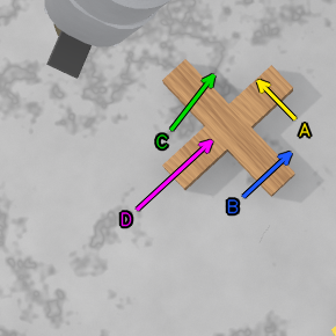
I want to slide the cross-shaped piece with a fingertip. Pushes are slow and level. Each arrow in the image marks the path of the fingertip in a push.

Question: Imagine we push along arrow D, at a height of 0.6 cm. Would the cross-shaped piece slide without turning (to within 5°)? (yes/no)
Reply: yes
